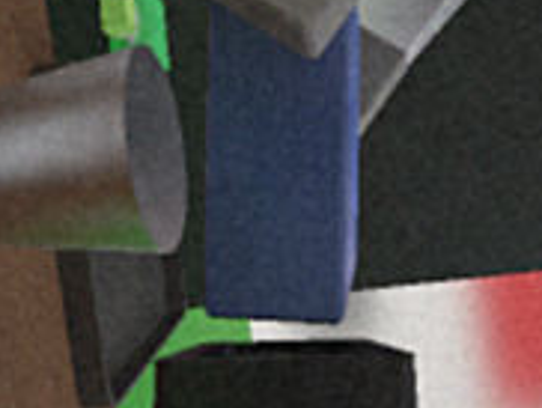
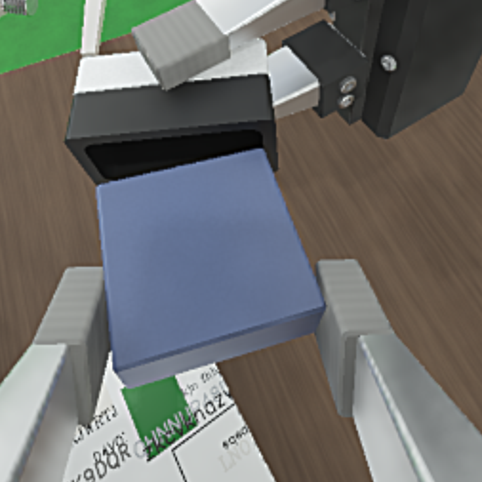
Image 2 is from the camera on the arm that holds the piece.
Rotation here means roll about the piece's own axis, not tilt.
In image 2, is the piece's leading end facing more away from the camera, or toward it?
Away
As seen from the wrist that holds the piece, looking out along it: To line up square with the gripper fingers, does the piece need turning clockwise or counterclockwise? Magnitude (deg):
Clockwise, 1 deg
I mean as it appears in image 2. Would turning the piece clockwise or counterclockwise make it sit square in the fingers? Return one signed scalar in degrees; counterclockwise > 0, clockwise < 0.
-1
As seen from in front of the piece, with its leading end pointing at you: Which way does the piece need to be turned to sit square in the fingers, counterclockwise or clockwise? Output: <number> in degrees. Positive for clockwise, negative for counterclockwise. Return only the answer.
-1
